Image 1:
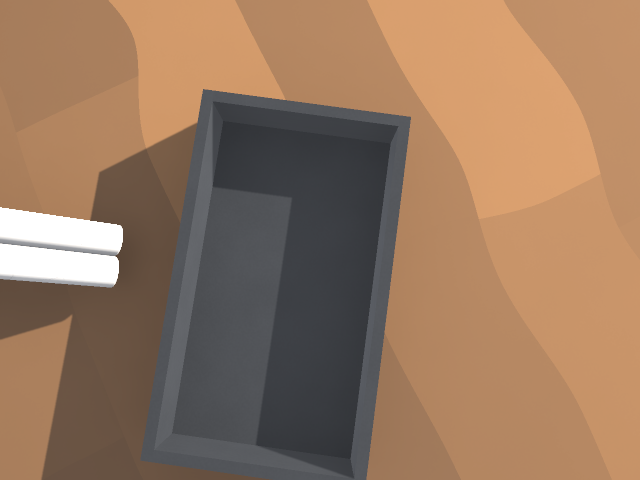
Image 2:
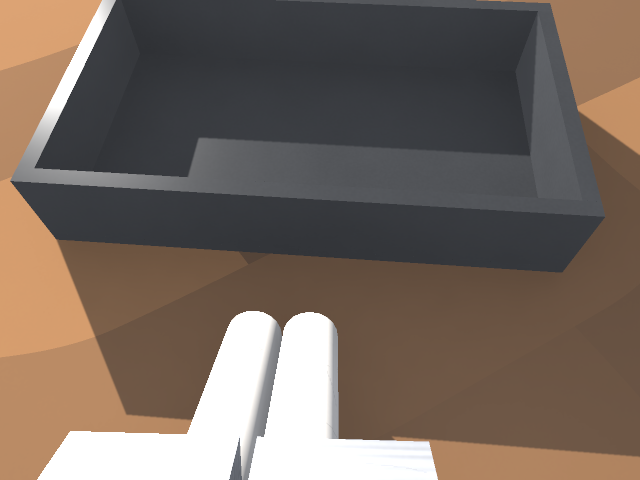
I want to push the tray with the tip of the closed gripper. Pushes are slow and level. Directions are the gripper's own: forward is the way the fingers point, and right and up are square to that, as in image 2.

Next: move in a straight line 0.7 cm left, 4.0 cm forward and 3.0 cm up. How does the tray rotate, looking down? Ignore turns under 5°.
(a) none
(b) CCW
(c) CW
c
